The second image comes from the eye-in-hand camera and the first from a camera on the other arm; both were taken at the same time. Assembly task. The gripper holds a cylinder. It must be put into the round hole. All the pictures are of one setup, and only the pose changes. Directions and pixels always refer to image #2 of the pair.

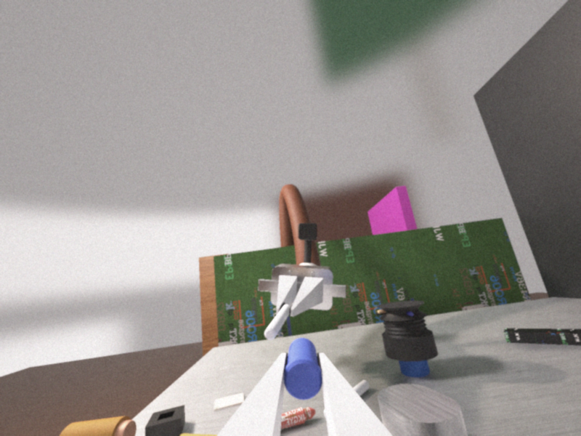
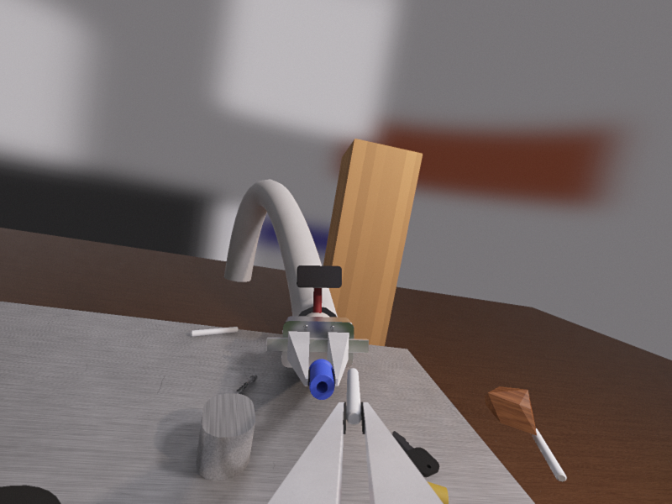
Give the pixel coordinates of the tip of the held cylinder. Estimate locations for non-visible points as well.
[352, 373]
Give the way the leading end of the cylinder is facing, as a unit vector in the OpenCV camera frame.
[0.05, 0.06, 1.00]

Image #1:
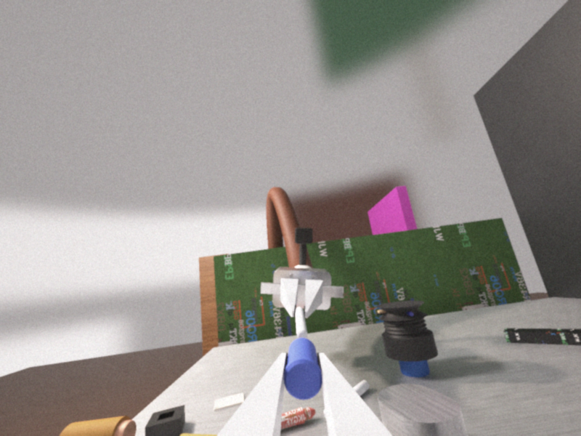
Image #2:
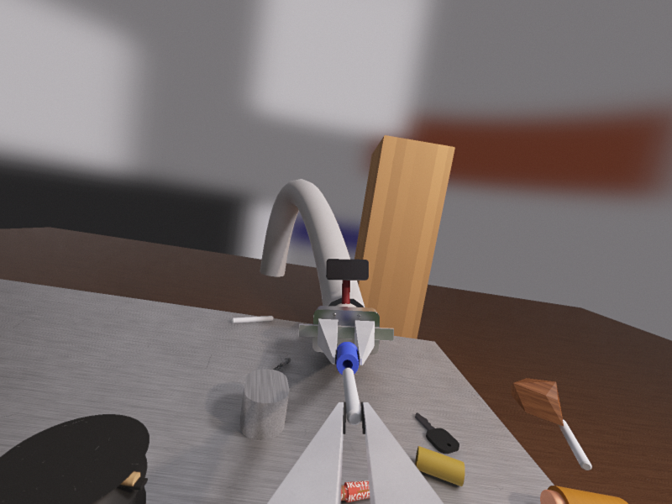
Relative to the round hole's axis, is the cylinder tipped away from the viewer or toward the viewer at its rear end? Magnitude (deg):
0 deg
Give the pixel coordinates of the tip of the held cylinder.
[347, 372]
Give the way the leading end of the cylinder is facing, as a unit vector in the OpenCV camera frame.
[-0.01, 0.06, 1.00]

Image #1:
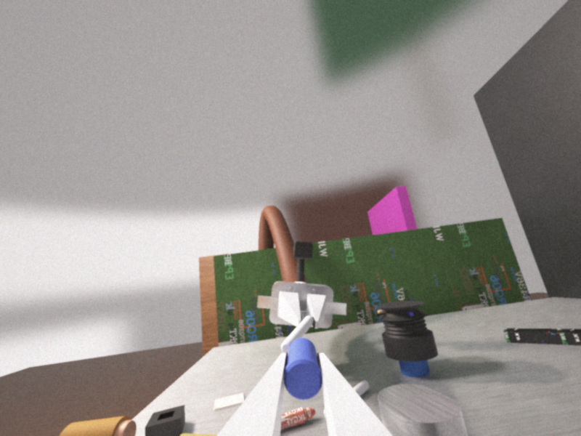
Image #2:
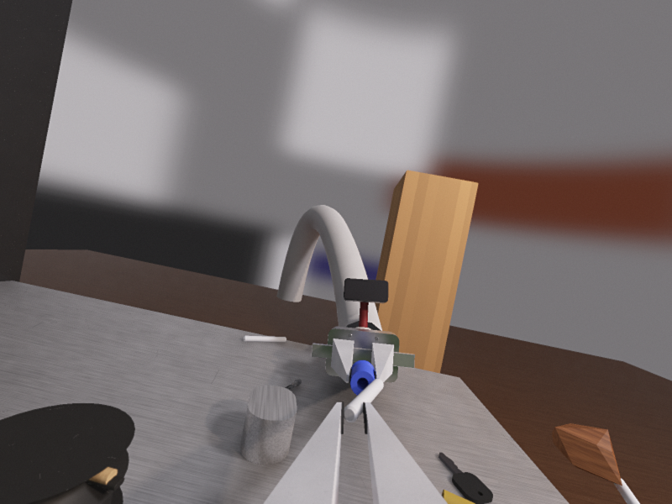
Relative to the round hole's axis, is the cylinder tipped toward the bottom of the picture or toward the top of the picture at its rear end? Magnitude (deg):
0 deg
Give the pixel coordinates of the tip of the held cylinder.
[378, 384]
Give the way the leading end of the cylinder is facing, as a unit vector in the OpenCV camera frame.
[0.37, 0.17, 0.91]
